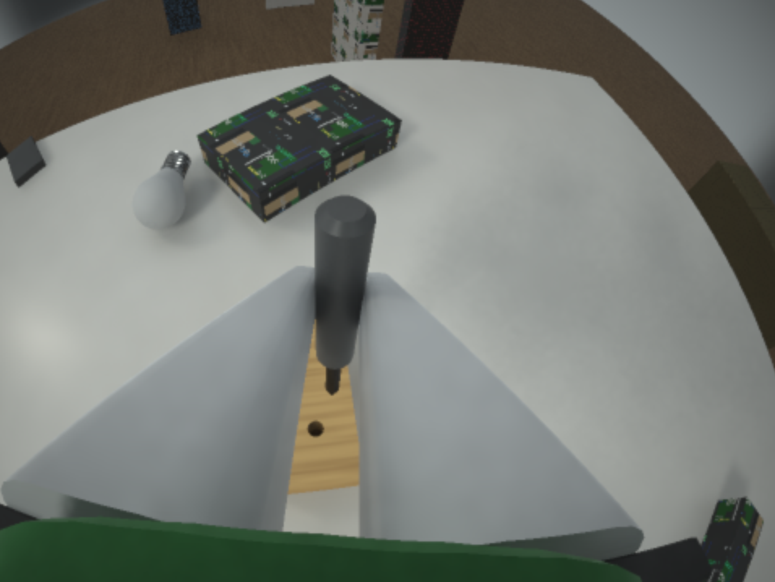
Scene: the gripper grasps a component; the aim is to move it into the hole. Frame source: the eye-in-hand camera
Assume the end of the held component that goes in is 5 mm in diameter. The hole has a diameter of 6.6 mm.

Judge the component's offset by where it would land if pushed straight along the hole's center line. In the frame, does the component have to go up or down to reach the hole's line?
It has to go down in the frame.
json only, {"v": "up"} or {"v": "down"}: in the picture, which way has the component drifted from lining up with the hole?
{"v": "up"}
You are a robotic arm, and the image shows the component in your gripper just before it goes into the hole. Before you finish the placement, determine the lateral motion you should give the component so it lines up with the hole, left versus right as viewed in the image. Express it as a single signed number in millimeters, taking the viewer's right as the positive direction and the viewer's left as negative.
-6 mm
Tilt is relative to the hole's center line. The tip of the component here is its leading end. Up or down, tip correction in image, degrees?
Up 8°
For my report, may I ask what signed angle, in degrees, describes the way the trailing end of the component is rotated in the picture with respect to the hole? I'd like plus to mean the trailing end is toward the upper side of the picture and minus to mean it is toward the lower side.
+8°
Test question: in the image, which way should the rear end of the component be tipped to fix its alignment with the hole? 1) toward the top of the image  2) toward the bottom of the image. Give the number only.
2
